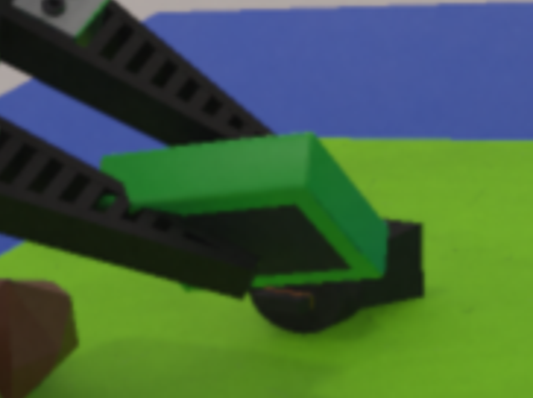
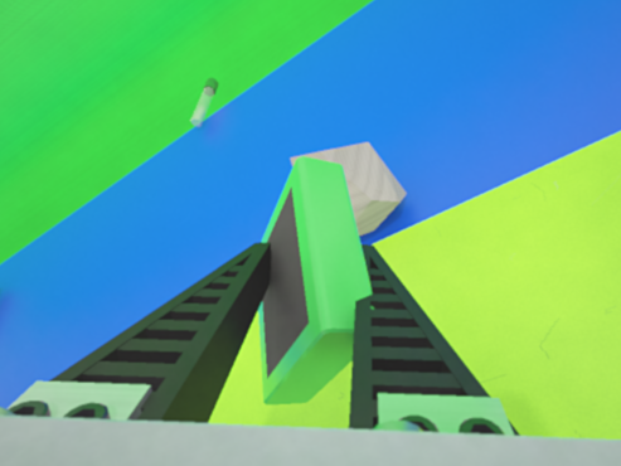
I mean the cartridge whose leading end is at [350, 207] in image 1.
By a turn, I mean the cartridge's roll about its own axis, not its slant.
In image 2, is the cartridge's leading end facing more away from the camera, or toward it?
away
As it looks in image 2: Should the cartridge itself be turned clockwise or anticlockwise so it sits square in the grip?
anticlockwise
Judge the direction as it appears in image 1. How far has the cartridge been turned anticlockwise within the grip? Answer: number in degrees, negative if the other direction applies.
+25
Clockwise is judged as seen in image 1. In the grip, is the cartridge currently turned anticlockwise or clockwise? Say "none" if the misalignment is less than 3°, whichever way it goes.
anticlockwise
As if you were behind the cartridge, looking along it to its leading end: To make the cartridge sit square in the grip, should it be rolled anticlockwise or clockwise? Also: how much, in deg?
anticlockwise, 25°
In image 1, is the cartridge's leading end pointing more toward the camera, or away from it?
toward
